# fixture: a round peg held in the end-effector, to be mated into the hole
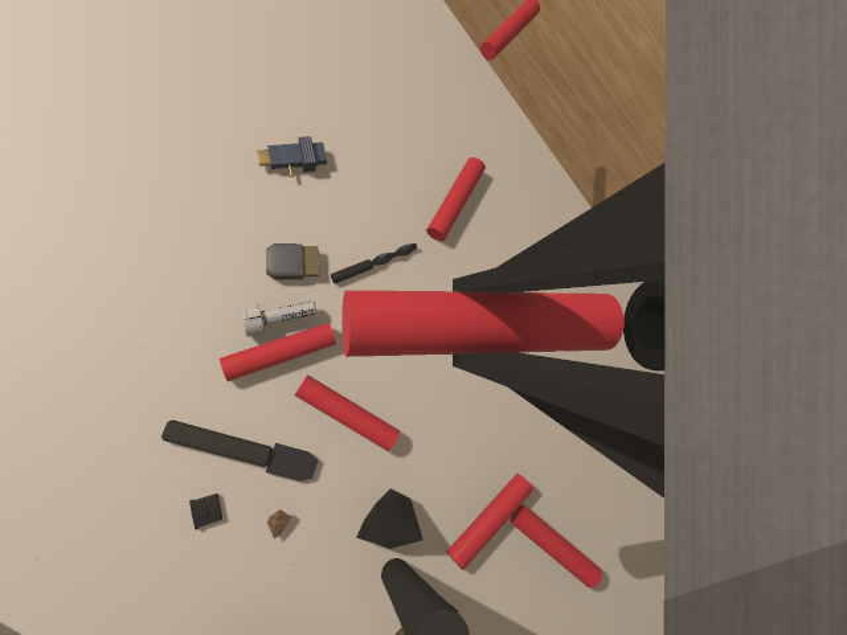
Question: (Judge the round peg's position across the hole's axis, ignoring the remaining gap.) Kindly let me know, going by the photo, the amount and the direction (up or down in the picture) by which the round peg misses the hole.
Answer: Down, 1 mm

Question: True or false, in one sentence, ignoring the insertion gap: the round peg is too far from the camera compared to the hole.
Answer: True, it is too far from the camera.

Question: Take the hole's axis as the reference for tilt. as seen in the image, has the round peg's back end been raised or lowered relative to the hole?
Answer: it's been lowered.
